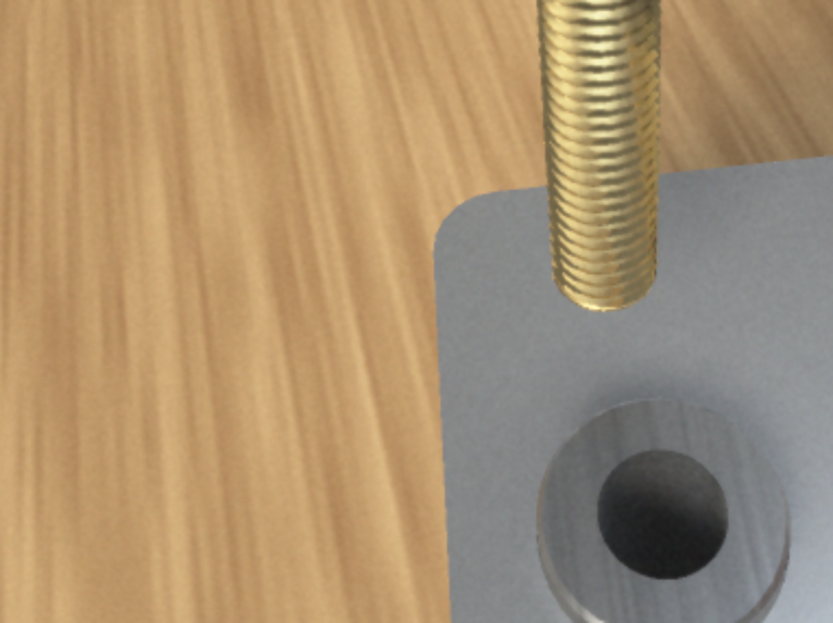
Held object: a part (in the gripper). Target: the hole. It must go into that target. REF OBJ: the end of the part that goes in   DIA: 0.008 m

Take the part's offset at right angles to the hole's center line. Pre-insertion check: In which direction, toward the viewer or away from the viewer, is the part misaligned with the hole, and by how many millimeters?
Away from the viewer, 14.6 mm

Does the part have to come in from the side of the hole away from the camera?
Yes

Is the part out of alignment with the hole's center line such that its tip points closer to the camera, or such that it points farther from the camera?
closer

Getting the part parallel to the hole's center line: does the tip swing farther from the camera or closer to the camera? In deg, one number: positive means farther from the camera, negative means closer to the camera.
3

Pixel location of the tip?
(604, 270)

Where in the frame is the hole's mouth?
(662, 512)

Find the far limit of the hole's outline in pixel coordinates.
(662, 449)

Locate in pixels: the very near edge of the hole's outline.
(663, 579)

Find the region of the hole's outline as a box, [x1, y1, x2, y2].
[597, 449, 728, 579]

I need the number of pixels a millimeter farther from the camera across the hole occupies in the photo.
14.5

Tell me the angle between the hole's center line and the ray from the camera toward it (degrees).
27°

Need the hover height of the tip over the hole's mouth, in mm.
6.6 mm

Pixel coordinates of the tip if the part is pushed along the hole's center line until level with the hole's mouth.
(605, 321)
